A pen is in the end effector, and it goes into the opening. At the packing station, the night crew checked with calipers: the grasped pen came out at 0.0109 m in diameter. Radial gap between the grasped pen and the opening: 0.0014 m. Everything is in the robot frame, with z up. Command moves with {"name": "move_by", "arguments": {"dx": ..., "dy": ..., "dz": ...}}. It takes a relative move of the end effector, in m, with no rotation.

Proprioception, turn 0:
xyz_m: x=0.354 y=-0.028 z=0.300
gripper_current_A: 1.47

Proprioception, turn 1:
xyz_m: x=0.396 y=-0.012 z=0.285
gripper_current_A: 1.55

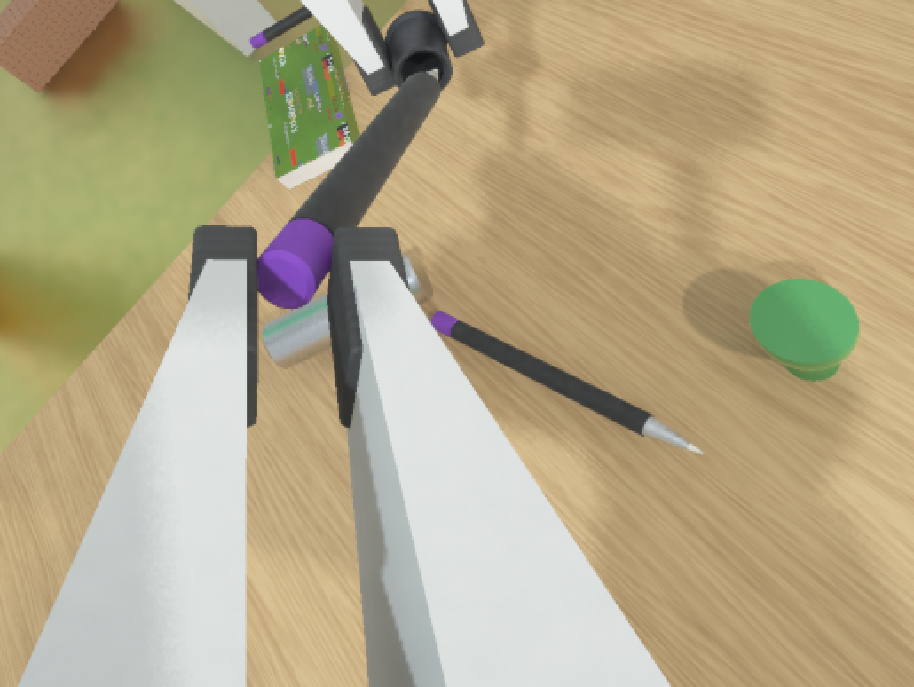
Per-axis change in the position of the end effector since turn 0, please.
x=0.042 y=0.016 z=-0.015
